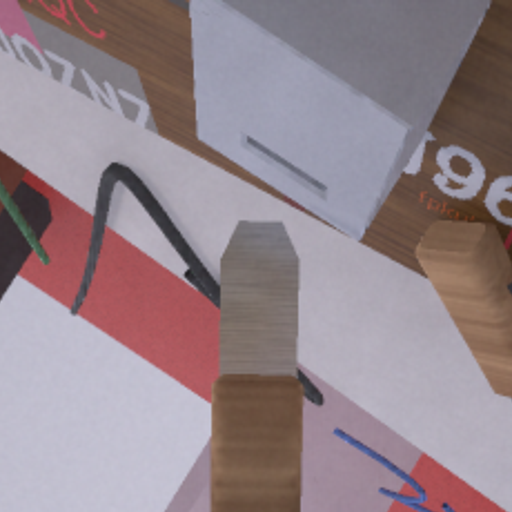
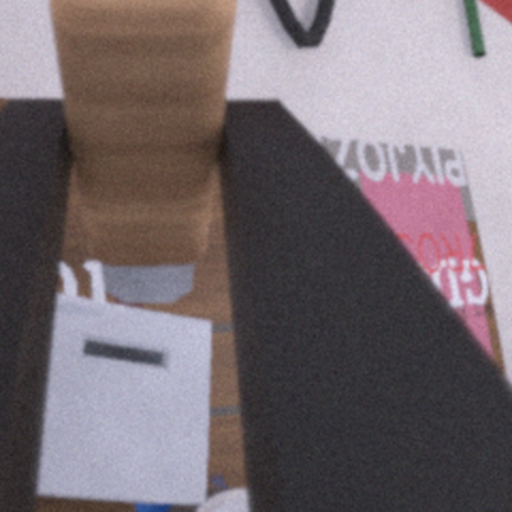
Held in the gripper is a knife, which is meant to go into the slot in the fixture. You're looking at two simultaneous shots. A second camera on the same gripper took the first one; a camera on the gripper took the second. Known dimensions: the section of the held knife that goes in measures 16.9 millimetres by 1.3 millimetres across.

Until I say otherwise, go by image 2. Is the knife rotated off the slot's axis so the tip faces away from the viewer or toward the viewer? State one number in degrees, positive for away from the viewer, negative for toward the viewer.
26
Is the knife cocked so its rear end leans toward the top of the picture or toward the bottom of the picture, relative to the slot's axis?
up
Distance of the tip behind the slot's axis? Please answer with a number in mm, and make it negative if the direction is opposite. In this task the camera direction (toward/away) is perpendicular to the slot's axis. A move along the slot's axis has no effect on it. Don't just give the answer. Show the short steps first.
Image 2: tip at (148, 301), slot at (126, 353)
Image 1: tip at (260, 221), slot at (284, 167)
Let g be the gap along the axis, d the offset away from image 2's camera, and s the offset downward in image 2
s ≈ -9.0 mm
In image 2 it looks 7.0 mm out along the axis: 0.49 g + 0.87 d + 0.04 s = 7.0
In image 1 it looks 11.3 mm out along the axis: 0.89 g + 0.26 d - 0.37 s = 11.3
Solving: g = 7.8 mm, d = 4.1 mm
=> 4.1
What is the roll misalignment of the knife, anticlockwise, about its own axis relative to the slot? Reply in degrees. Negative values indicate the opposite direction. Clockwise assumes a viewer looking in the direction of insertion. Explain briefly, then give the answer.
Across its tip, its midline runs from (125, 301) to (171, 301)
Matched to the slot, that would run from (125, 300) to (171, 301)
So it's rolled about 2° anticlockwise
=> 2
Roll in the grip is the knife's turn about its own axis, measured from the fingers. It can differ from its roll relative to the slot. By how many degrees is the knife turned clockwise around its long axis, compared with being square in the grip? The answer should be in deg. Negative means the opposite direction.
-1
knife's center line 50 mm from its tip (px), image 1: (256, 456)
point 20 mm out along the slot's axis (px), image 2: (177, 339)
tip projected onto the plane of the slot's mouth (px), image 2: (129, 307)
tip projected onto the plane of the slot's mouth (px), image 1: (279, 191)
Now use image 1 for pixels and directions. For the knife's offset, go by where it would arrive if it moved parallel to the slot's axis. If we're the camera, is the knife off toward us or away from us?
away from us
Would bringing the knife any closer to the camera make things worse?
No
